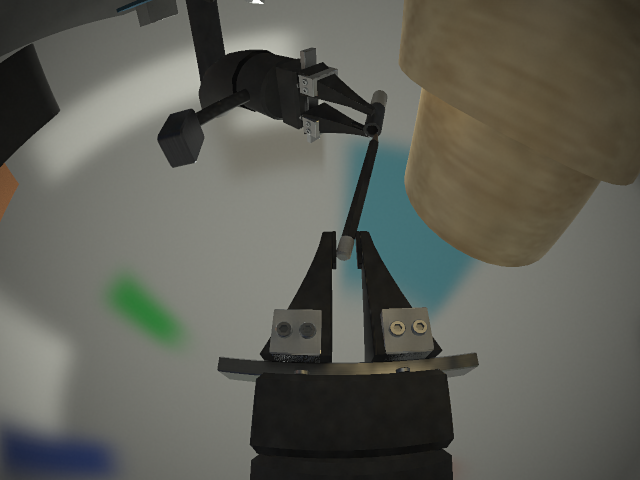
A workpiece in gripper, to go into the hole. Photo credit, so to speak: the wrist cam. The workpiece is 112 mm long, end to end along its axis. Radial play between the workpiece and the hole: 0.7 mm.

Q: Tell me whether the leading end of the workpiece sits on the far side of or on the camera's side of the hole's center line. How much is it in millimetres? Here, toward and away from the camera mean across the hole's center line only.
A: Camera's side, 4 mm
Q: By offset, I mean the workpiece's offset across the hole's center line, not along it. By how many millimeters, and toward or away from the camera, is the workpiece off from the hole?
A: 4 mm toward the camera.
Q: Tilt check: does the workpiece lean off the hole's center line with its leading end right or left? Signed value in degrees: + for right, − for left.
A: 1
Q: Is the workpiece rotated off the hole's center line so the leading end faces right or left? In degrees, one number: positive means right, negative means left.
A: 1
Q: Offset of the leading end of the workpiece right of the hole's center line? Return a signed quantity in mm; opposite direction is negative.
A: 4
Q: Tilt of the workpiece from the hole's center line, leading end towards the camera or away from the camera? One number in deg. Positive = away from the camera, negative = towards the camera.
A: 0
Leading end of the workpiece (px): x=377, y=132
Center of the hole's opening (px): x=372, y=130
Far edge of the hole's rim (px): x=371, y=134
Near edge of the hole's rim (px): x=373, y=125
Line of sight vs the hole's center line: 32 degrees
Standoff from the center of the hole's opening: 7 mm
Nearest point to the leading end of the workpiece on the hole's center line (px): x=371, y=135
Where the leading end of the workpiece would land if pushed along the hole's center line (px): x=378, y=127
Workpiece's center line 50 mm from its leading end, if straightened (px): x=367, y=174
